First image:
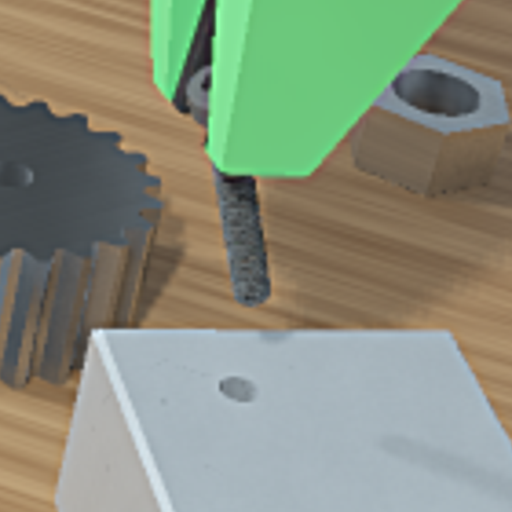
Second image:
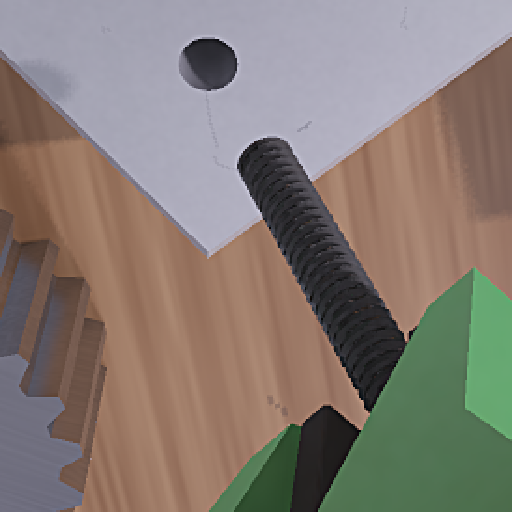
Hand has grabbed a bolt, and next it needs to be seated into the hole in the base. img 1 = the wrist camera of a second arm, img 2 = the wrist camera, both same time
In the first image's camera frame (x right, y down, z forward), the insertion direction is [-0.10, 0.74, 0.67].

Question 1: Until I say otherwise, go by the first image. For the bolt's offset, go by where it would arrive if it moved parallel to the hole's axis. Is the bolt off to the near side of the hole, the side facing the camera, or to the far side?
near
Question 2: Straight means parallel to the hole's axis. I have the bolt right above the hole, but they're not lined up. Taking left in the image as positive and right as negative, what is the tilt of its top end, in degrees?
16.1°
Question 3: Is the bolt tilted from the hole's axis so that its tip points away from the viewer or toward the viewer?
away
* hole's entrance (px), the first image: x=239, y=389
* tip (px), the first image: x=252, y=293
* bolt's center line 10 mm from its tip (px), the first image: x=241, y=225
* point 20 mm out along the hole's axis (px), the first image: x=282, y=231
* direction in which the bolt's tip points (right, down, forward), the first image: [0.25, 0.57, 0.78]
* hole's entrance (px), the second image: x=208, y=64
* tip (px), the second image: x=263, y=158
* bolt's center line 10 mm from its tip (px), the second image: x=319, y=256
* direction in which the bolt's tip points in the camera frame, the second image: [-0.41, -0.52, 0.75]
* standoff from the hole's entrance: 14.6 mm
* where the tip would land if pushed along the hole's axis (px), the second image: x=265, y=65
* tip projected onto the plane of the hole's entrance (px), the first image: x=222, y=407
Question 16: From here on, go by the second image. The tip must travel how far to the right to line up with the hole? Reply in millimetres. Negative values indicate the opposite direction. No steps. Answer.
-4.4
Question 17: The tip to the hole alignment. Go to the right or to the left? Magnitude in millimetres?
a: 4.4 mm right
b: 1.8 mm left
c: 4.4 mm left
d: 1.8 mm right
c
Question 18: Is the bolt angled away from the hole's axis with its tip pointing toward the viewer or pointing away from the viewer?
toward
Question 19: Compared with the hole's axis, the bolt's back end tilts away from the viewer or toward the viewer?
away
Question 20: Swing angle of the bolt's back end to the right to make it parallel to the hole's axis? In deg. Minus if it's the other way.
-21.5
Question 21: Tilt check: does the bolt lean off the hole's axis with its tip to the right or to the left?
left
